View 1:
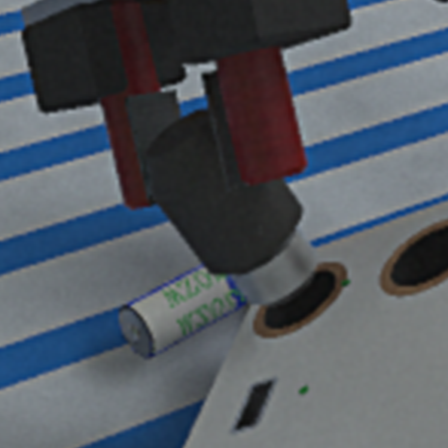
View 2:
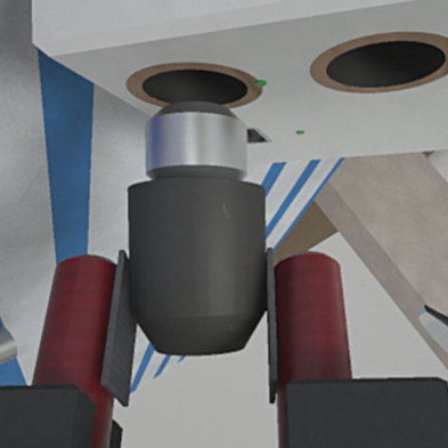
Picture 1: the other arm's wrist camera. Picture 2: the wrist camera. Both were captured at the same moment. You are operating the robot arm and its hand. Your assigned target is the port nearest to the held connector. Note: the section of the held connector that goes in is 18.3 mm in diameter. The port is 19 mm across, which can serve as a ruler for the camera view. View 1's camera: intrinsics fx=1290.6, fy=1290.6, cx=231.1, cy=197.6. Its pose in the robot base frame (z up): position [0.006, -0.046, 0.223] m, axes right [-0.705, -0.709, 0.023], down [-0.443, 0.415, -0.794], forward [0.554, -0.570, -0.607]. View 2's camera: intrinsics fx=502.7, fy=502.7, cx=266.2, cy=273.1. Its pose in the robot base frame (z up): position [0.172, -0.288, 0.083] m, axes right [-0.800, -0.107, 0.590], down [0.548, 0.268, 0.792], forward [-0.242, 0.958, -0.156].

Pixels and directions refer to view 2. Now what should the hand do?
It's lined up and straight, so push it straight in.
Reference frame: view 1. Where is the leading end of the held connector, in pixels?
(289, 285)
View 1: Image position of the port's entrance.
(299, 299)
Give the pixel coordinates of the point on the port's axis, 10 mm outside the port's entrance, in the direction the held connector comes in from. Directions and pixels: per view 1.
(275, 265)
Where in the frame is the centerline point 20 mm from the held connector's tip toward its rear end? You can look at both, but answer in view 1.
(238, 216)
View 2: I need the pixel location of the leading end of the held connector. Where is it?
(196, 113)
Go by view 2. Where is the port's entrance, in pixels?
(195, 89)
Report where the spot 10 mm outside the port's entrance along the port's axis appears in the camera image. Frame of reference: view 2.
(196, 145)
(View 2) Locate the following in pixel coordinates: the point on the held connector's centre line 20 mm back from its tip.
(198, 223)
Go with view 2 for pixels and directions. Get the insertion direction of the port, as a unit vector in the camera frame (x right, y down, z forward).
[-0.02, -1.00, -0.01]
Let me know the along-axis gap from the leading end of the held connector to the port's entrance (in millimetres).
4.2 mm
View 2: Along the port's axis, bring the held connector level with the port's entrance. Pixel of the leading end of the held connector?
(195, 90)
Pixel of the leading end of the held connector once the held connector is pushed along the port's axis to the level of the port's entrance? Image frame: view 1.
(299, 299)
